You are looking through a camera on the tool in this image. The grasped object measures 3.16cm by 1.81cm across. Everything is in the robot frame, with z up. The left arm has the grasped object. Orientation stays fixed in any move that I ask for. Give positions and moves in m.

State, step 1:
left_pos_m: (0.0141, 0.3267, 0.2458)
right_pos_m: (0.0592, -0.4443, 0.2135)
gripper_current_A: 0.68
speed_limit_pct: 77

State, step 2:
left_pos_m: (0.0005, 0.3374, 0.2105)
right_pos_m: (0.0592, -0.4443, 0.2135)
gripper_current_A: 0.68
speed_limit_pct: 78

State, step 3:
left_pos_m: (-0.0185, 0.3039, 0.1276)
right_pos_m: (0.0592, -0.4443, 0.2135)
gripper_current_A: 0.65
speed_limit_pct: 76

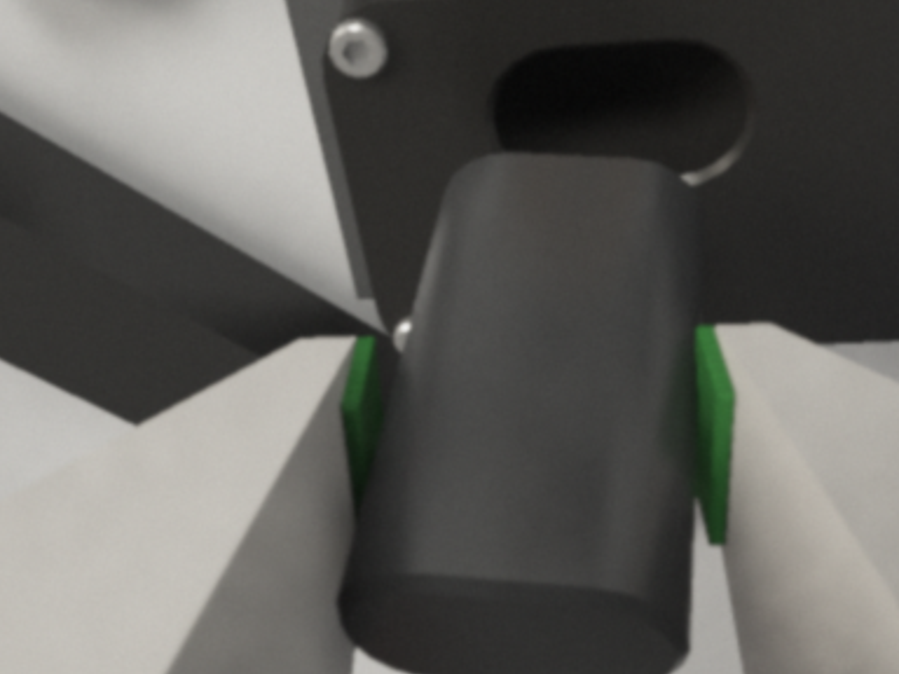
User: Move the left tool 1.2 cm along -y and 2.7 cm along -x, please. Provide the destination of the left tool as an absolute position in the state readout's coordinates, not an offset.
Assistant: (-0.0455, 0.2919, 0.1276)

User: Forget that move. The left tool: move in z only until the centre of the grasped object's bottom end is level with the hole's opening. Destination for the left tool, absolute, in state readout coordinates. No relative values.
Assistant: (-0.0185, 0.3039, 0.1139)
